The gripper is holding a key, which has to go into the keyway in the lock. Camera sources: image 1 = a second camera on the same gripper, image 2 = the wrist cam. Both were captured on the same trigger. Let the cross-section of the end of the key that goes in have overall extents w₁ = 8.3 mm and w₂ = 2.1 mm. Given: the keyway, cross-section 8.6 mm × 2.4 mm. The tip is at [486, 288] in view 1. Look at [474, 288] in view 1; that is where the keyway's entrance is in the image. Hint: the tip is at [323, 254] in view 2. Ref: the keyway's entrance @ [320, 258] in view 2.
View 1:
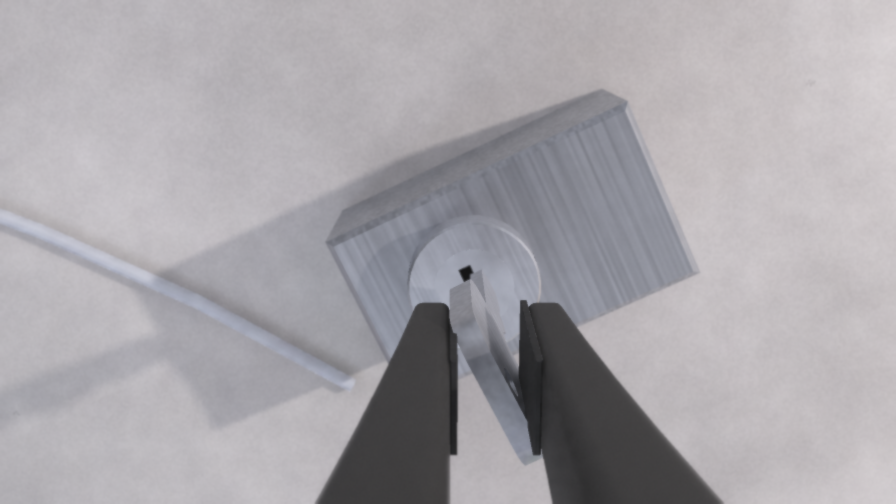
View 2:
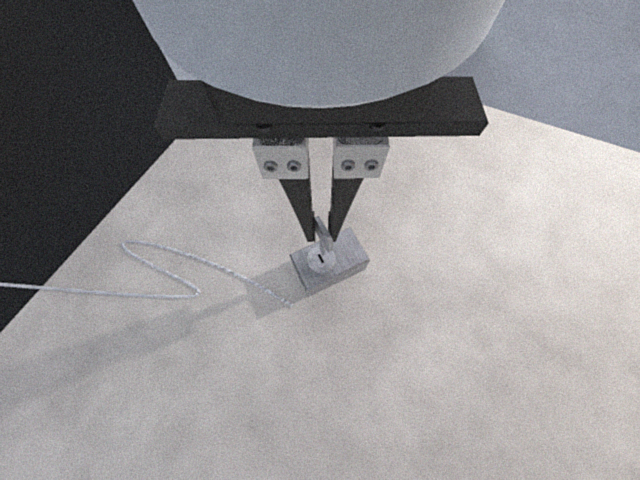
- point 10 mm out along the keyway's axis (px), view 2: [320, 254]
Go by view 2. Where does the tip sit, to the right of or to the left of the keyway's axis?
right
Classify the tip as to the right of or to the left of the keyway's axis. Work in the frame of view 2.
right
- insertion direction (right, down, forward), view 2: [0.01, 0.39, 0.92]
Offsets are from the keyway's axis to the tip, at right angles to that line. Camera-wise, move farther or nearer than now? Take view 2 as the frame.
Nearer
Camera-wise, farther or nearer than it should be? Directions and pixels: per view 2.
Farther
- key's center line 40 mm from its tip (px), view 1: [498, 372]
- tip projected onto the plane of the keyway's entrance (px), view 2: [323, 256]
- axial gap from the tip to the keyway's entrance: 6 mm
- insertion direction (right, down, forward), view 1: [0.00, -0.24, 0.97]
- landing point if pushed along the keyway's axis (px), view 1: [485, 278]
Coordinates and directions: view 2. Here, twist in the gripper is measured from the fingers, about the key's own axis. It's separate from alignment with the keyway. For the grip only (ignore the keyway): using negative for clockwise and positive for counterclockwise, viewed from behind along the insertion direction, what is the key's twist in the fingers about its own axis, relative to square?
27°
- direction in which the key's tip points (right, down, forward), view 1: [0.00, -0.24, 0.97]
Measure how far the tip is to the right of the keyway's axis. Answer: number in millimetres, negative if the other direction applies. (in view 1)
2
